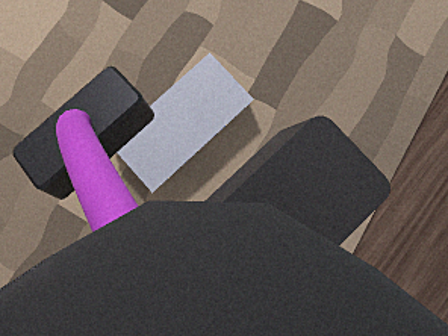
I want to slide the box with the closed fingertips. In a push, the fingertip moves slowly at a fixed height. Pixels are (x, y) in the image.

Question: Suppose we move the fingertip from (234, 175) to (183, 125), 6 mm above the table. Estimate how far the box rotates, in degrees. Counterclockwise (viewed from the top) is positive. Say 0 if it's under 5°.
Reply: 0
